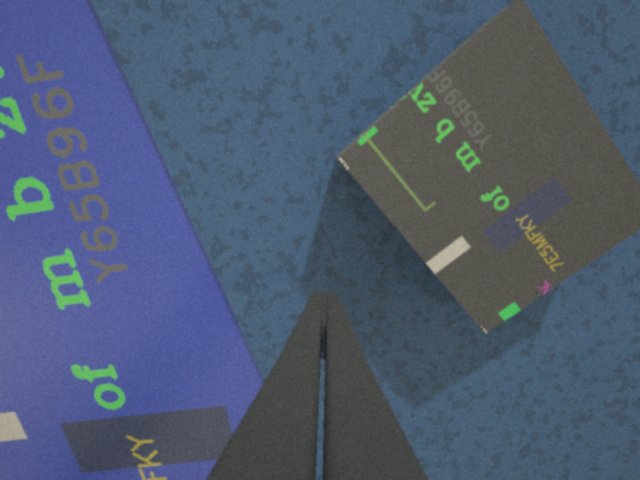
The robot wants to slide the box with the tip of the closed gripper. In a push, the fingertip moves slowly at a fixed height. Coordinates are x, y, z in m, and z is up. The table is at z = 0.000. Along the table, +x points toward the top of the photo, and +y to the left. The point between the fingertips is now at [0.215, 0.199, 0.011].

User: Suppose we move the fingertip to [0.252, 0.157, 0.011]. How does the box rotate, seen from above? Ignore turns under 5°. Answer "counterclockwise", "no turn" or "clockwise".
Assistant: no turn
